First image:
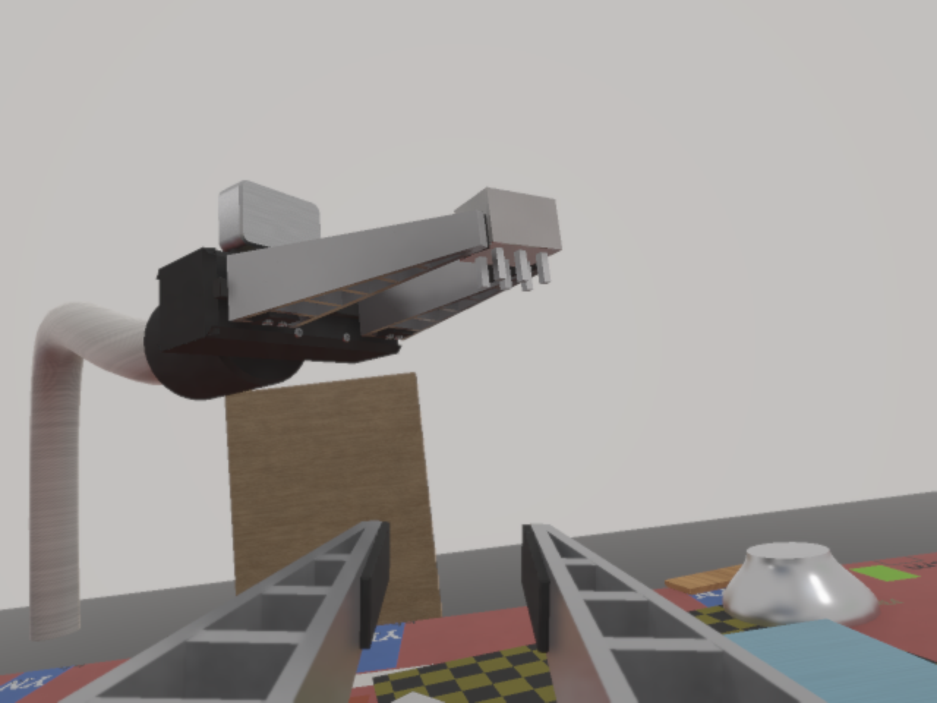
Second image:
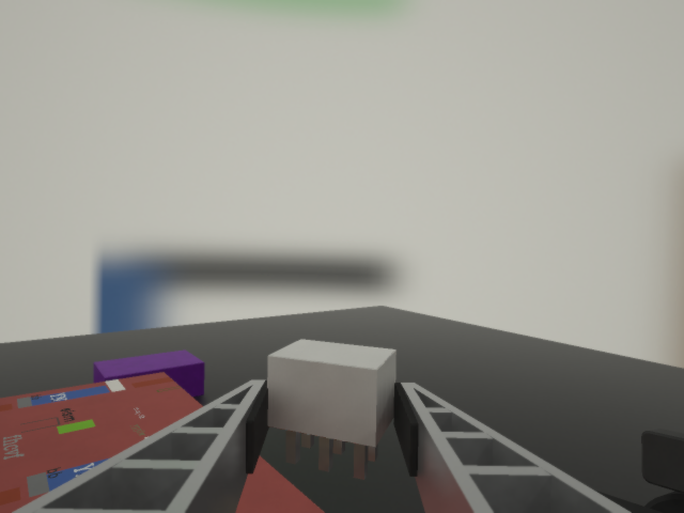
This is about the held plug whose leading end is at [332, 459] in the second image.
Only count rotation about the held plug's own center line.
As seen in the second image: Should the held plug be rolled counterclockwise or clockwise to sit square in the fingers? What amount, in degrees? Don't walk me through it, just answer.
Counterclockwise, 21°
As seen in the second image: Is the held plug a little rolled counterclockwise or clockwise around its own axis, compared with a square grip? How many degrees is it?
Clockwise, 21°
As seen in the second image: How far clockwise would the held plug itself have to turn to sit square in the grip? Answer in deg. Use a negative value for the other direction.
-21
